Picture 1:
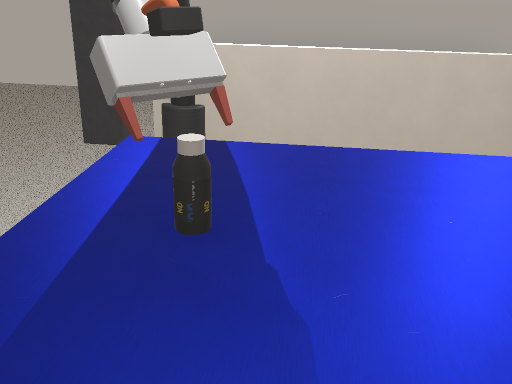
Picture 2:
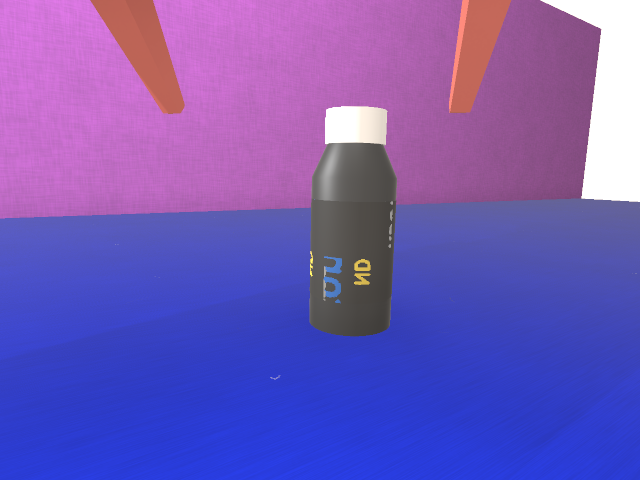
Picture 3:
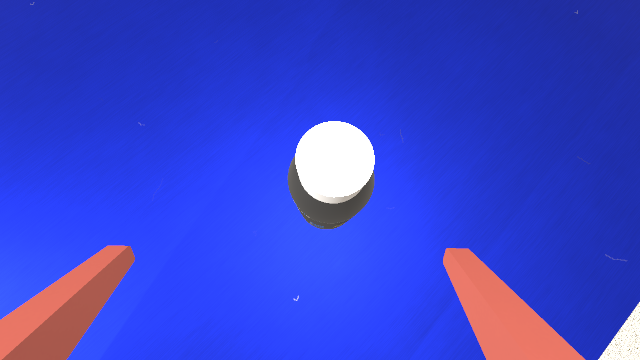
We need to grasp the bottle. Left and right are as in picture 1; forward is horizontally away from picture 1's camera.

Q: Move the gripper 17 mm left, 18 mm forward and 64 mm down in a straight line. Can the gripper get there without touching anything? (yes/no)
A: yes
